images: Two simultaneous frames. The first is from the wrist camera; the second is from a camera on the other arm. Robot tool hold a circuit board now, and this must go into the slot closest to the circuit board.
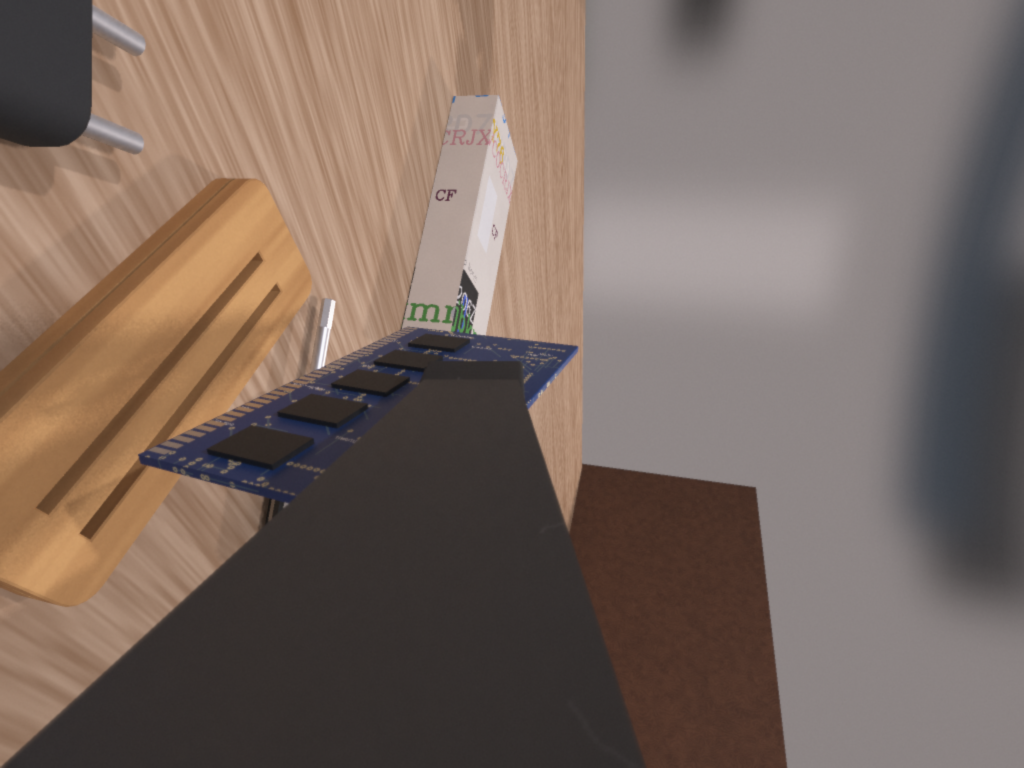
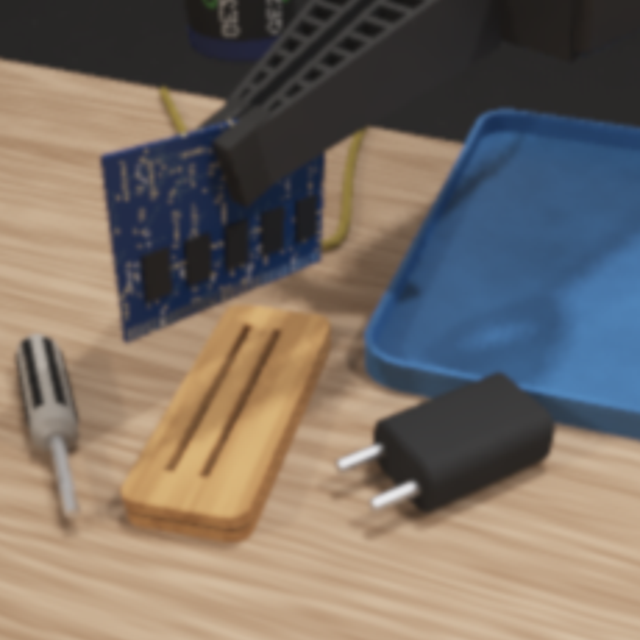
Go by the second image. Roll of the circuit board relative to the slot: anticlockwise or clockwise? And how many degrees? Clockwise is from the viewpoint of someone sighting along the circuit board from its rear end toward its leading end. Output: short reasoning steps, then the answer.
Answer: Across its leading end, its midline runs from (130, 341) to (315, 262)
Matched to the slot, that would run from (185, 361) to (267, 247)
So it's rolled about 28° clockwise
Answer: clockwise, 28°
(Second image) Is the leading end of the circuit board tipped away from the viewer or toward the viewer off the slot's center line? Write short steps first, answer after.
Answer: Leading end at (230, 298)
30 mm back along its center line: (227, 195)
If it were straight, that would be at (217, 198)
The difference has a component of 3.6 px away from the viewer
At about 1.82 px/mm, that's 3.6 / 1.82 = 2.0 mm
Its rear end leans asin(2.0 / 30) = 4° that way, so its leading end points toward the viewer
Answer: toward
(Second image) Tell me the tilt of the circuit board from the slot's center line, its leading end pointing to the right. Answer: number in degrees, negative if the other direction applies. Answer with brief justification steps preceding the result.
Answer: Leading end at (230, 298)
30 mm back along its center line: (227, 195)
If it were straight, that would be at (217, 198)
The difference has a component of 10.3 px to the right
At about 3.8 px/mm, that's 10.3 / 3.8 = 2.7 mm
Its rear end leans asin(2.7 / 30) = 5° that way, so its leading end points to the left
Answer: -5
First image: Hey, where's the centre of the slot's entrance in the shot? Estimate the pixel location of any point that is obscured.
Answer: (174, 359)
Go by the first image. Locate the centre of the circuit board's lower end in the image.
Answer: (311, 375)
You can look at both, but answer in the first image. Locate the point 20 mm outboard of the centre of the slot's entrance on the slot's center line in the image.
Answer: (249, 367)
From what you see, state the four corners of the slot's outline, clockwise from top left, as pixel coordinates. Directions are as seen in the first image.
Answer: (258, 252), (263, 261), (51, 513), (38, 506)
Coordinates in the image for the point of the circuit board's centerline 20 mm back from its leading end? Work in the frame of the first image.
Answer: (392, 388)
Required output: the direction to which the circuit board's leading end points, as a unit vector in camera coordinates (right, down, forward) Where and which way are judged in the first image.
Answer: [-0.93, -0.14, 0.34]
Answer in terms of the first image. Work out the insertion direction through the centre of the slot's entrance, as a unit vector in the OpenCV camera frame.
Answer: [-0.97, -0.10, 0.24]
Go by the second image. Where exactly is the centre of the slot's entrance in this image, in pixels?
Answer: (244, 395)
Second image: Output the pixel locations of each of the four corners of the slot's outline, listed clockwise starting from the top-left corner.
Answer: (273, 328), (282, 329), (208, 476), (198, 474)
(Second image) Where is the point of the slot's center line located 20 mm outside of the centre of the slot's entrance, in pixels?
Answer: (237, 343)
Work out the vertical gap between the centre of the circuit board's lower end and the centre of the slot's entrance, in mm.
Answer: 35.5 mm
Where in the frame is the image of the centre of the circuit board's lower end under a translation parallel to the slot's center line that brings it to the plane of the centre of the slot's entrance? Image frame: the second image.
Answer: (243, 395)
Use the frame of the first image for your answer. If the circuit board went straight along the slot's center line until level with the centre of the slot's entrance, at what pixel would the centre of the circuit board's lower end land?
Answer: (175, 360)
